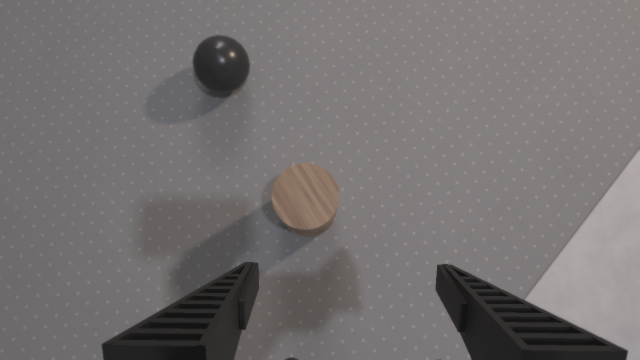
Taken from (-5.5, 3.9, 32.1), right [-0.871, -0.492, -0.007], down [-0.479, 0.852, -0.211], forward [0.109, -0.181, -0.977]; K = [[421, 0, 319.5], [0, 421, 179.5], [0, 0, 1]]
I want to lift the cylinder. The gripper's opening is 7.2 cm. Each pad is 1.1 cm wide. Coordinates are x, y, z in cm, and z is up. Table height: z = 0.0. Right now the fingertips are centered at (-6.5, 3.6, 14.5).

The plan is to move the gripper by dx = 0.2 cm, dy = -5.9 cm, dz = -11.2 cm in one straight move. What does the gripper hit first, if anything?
The cylinder

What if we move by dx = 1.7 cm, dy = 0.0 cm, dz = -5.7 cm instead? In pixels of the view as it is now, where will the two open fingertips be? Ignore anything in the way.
(247, 257) and (379, 259)

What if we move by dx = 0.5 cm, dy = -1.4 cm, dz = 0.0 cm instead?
(265, 239) and (438, 240)

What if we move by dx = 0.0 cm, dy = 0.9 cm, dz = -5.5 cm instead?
(265, 289) and (401, 290)

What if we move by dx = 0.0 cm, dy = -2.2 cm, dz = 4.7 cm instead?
(272, 213) and (507, 215)
